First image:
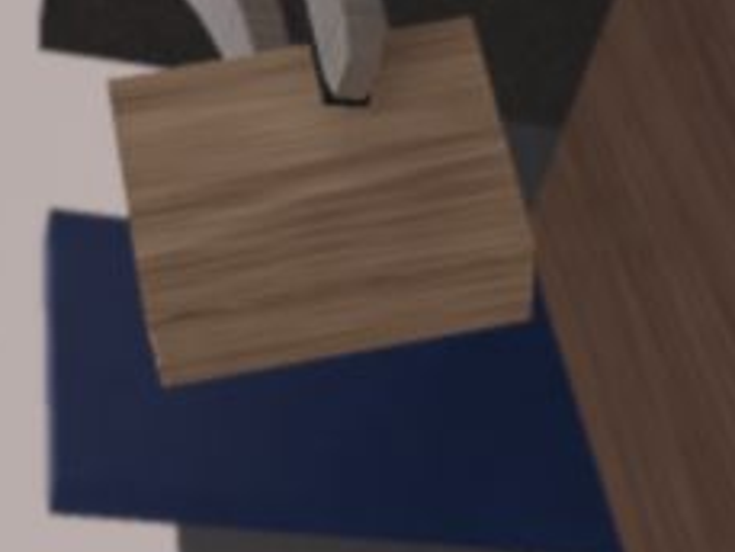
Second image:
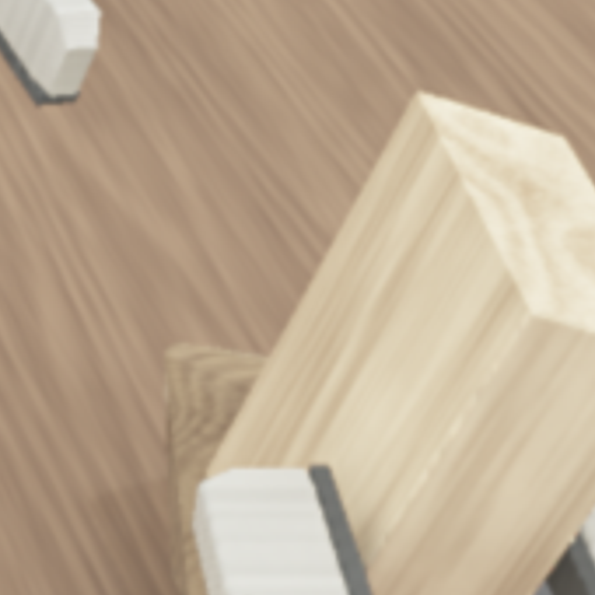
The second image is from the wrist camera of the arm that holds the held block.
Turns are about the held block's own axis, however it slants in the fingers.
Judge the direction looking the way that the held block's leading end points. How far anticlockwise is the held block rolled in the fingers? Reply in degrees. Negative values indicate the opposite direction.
-17.8
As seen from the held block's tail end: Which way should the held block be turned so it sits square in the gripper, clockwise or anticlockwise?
anticlockwise
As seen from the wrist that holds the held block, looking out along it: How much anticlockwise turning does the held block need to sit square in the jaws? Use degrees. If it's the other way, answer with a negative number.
+17.8
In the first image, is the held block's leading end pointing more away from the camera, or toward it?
toward
